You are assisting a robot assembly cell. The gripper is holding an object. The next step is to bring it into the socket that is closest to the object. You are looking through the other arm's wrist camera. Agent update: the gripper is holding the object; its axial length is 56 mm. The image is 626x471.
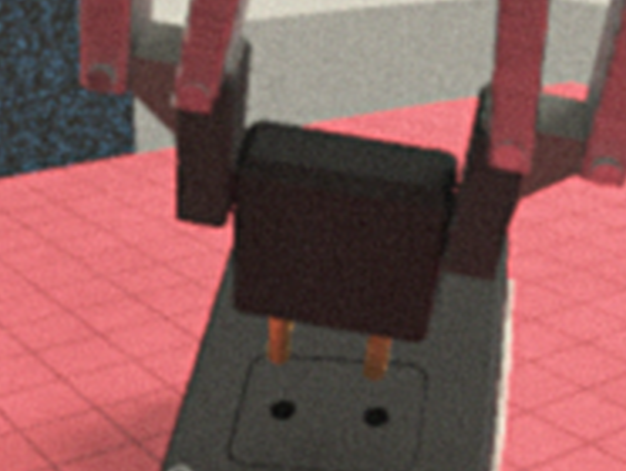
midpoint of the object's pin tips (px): [326, 365]
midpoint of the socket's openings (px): [329, 413]
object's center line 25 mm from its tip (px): [335, 279]
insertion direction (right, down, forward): [0.06, 0.72, 0.69]
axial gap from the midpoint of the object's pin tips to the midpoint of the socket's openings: 12 mm
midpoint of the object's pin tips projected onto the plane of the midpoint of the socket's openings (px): [330, 406]
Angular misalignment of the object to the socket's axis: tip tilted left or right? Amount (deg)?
7.9° left
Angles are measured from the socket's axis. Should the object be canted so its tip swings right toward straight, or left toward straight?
Right
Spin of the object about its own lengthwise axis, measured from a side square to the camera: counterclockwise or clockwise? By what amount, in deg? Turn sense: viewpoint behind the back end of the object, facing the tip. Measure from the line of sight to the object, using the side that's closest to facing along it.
4.7° clockwise
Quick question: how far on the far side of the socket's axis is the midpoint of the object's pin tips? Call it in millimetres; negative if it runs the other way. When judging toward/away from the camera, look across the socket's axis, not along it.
2
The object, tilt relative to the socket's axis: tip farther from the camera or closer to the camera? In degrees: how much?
4.8° farther
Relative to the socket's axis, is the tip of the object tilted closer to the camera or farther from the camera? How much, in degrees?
4.8° farther
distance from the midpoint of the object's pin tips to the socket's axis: 2 mm
